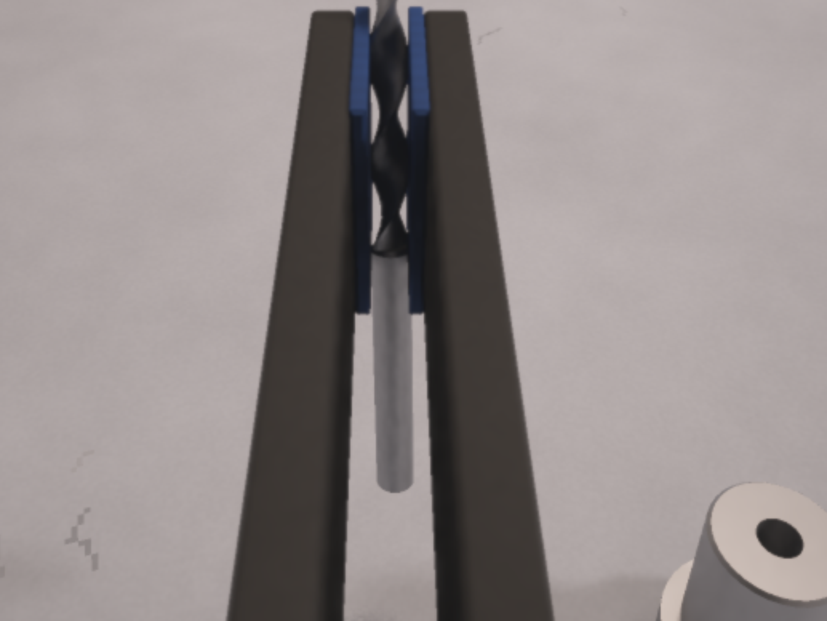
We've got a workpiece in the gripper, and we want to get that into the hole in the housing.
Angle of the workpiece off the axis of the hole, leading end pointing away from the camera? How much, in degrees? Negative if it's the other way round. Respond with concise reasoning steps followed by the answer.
Leading end at [395, 482]
30 mm back along its center line: [390, 201]
If it were straight, that would be at [394, 239]
The difference has a component of 43.9 px further from the camera
At about 7.87 px/mm, that's 43.9 / 7.87 = 5.6 mm
Its top leans asin(5.6 / 30) = 11° that way, so its leading end points nearer to the camera
So: -11
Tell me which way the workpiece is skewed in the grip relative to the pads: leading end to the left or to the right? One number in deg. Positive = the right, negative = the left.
1
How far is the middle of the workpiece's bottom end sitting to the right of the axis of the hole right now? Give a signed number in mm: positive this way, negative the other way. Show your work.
Leading end at [395, 482], hole at [779, 538]
Gap along the axis ≈ 1.8 mm
Pushed straight in, it lands at [395, 494]
Its miss has a component of 387.7 px to the left
Scale that way ≈ 10.85 px/mm
Offset = 387.7 / 10.85 = 35.7 mm
So: -35.7
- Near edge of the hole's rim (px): [780, 557]
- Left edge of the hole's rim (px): [755, 531]
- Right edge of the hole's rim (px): [803, 544]
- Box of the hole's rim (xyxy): [755, 518, 803, 558]
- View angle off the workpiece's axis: 49 degrees
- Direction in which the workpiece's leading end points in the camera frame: [0.02, 0.94, 0.35]
